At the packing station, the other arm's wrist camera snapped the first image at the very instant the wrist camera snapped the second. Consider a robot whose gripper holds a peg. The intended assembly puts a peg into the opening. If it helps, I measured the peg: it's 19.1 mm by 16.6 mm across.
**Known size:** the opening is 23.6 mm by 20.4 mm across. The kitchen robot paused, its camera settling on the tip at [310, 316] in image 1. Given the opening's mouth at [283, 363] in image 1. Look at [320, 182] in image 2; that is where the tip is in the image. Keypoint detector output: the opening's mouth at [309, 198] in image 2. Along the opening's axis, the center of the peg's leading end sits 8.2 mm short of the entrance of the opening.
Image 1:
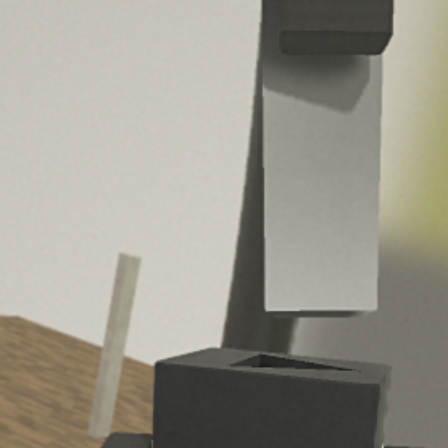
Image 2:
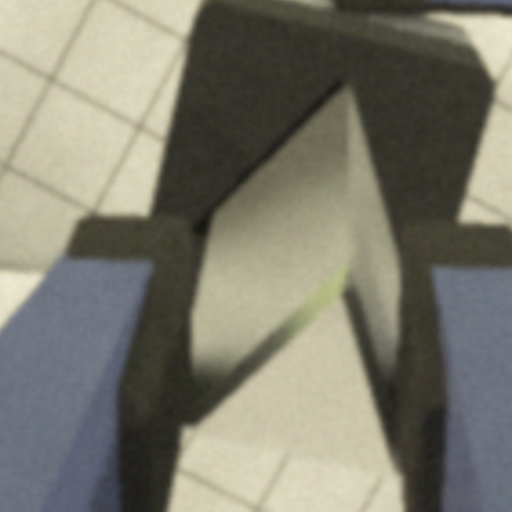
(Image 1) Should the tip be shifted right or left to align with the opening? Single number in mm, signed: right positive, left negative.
-4.0
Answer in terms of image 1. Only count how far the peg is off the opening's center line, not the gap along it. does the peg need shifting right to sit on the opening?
no
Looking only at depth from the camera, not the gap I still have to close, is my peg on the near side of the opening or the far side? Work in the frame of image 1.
It's on the near side.
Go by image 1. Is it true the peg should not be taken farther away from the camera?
No
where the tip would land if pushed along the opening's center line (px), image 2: [319, 162]
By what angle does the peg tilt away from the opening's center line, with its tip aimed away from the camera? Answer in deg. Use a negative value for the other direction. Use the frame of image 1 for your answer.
-1
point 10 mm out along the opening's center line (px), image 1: [287, 303]
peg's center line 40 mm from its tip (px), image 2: [313, 349]
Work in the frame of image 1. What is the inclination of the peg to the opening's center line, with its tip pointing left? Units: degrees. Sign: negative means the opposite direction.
-5
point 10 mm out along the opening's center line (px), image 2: [309, 225]
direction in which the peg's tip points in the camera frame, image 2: [0.01, -0.40, 0.91]
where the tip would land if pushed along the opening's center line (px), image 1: [306, 365]
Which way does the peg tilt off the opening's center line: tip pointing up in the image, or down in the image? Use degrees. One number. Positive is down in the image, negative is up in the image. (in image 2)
-5
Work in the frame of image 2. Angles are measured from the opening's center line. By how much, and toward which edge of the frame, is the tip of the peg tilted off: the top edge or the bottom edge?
5° toward the top edge
